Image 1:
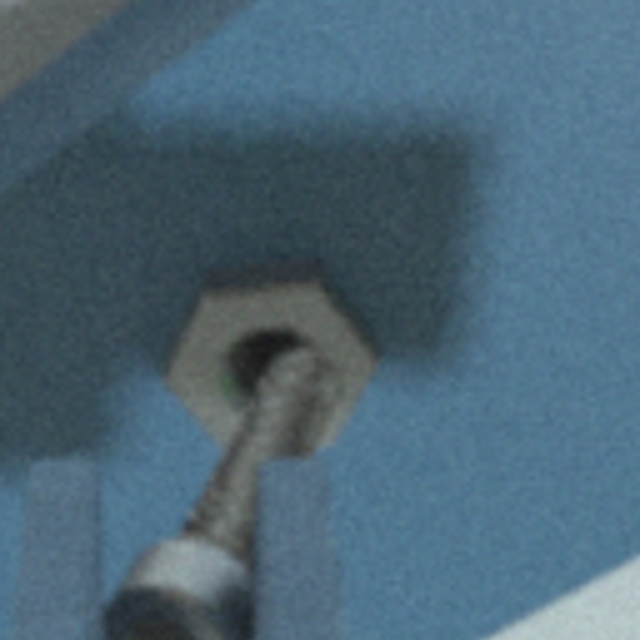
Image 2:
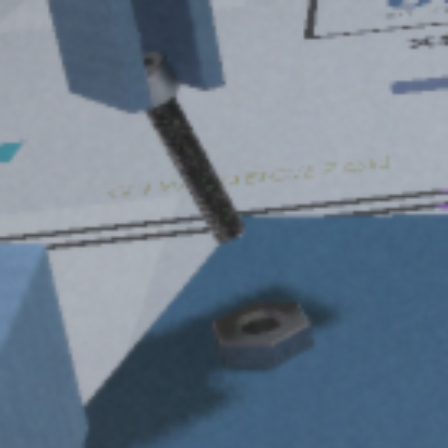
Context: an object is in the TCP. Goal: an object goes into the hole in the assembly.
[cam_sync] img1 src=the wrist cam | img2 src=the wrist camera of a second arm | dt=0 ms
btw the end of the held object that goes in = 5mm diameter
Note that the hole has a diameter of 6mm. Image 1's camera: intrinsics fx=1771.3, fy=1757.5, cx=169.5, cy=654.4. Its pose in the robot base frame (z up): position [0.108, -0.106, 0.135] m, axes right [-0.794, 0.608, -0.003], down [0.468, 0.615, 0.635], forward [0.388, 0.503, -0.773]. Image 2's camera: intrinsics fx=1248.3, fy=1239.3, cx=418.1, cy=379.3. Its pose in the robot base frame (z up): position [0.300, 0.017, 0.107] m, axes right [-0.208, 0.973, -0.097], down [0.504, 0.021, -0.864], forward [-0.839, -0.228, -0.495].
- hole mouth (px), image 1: (272, 375)
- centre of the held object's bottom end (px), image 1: (307, 381)
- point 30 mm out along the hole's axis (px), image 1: (293, 635)
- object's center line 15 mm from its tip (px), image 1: (242, 505)
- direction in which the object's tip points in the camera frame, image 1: [0.31, -0.60, 0.74]
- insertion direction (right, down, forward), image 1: [0.00, -0.63, 0.77]
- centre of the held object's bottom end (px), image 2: (230, 233)
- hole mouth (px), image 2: (260, 321)
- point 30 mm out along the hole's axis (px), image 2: (225, 131)
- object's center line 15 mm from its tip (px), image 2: (186, 152)
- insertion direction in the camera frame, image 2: [0.10, 0.86, 0.49]
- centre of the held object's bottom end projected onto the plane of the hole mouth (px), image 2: (244, 305)
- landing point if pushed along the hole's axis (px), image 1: (297, 291)
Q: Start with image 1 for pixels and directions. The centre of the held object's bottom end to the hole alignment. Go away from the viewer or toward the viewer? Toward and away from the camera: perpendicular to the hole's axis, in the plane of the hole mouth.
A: away
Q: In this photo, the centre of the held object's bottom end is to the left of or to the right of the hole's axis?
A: right
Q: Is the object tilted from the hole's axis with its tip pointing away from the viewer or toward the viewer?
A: away
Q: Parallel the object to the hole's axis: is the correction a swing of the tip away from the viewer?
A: no
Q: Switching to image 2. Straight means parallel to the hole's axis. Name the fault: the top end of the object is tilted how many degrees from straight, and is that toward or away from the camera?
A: 8 degrees toward the camera
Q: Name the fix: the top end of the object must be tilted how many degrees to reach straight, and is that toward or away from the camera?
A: 8 degrees away from the camera
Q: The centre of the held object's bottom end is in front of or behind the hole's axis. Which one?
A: behind
